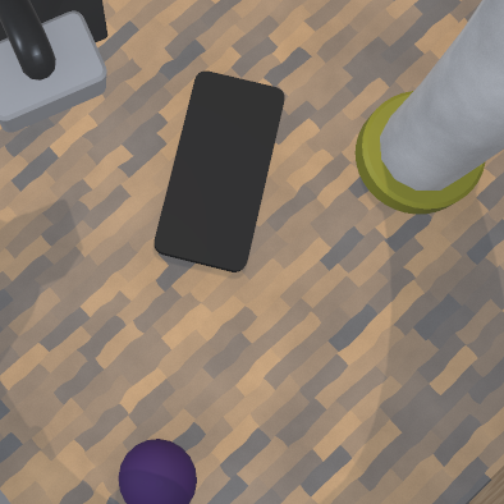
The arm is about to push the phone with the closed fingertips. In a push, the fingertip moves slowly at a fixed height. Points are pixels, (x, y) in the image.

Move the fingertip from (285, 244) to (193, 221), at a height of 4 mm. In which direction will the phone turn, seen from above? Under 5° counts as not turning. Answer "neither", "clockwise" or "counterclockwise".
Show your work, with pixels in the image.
In the image, it goes mostly left.
The center of mass is at (219, 170).
The push's line passes below the center of mass.
Pushing left, below the center of mass, turns it clockwise.
Answer: clockwise
